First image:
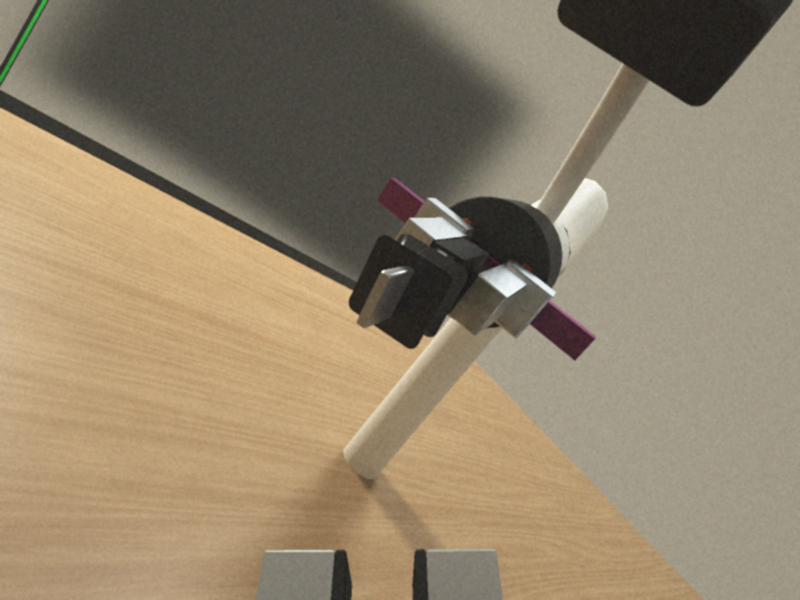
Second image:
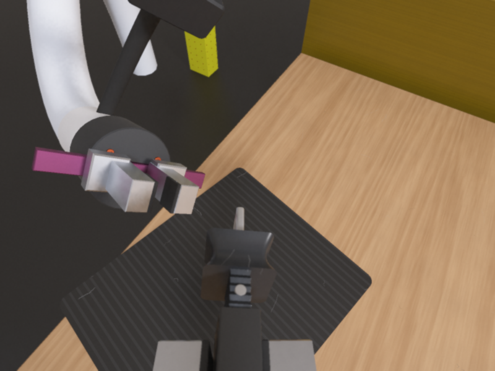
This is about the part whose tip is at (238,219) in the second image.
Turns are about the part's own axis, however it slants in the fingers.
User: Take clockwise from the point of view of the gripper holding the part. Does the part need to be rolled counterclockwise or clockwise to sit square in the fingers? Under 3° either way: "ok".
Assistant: counterclockwise
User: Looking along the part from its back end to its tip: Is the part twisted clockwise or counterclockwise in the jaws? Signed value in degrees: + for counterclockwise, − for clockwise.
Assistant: -8
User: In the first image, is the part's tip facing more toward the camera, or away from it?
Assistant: toward
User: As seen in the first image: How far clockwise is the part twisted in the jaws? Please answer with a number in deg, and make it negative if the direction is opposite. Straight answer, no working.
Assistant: -8
